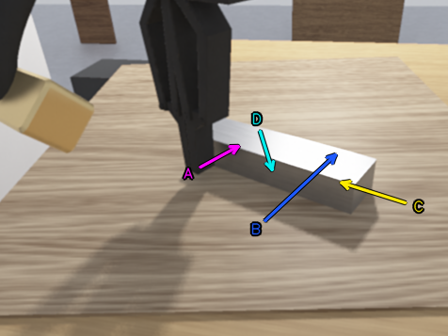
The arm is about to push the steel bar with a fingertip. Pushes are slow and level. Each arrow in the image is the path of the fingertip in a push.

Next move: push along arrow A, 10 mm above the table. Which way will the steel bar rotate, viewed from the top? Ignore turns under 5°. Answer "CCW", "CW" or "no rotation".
CW
